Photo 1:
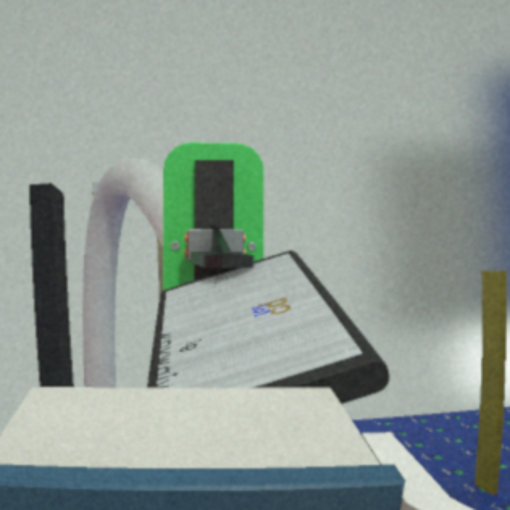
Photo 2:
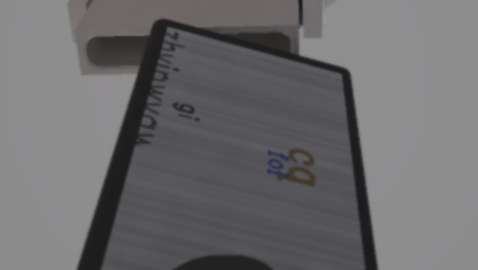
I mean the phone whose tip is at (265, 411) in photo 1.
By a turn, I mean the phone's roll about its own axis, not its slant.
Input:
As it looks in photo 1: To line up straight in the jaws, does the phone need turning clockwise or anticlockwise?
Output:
Clockwise
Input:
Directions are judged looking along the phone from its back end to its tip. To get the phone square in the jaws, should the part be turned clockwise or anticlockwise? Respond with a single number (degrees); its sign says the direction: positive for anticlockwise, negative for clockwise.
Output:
19
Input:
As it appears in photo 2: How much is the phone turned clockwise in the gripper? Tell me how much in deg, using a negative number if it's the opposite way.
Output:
19
